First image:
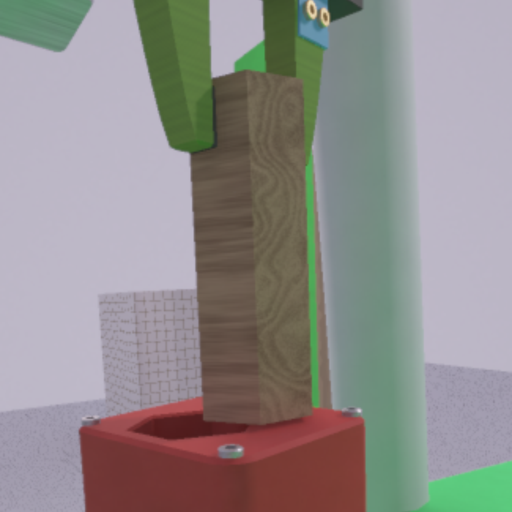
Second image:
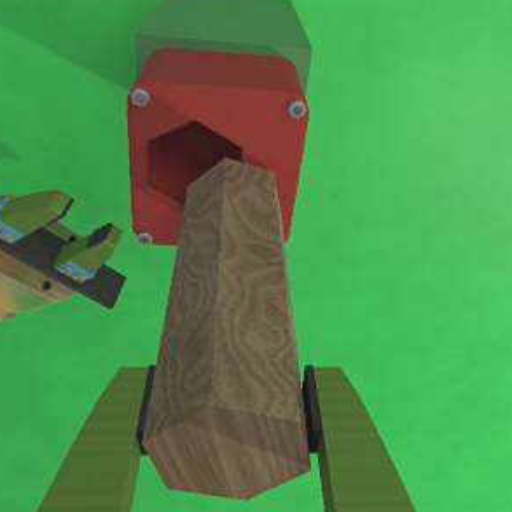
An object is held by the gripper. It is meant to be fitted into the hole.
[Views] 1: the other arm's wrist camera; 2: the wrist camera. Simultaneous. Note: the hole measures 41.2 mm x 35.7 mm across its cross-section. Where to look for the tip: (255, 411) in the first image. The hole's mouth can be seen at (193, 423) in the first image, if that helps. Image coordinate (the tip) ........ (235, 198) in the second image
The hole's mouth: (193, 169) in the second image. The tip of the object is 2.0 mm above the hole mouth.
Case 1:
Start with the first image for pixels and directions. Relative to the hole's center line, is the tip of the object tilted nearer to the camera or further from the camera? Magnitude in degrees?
0 degrees
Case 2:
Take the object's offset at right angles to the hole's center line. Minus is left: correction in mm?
-20.3 mm
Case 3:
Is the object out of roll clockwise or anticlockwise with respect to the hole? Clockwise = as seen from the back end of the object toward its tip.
anticlockwise
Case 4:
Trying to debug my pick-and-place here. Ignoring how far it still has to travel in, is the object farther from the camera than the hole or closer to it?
Farther
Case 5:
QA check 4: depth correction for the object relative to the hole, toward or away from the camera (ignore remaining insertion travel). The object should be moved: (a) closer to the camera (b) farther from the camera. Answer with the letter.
a
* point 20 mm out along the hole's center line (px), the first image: (190, 360)
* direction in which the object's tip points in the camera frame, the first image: [0.05, 0.99, 0.13]
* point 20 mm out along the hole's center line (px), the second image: (188, 198)
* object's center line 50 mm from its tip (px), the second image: (233, 292)
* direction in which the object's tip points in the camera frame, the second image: [-0.03, -0.50, 0.87]
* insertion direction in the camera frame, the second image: [-0.03, -0.50, 0.87]
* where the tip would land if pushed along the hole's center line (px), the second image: (235, 196)
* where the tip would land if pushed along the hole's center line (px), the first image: (256, 417)
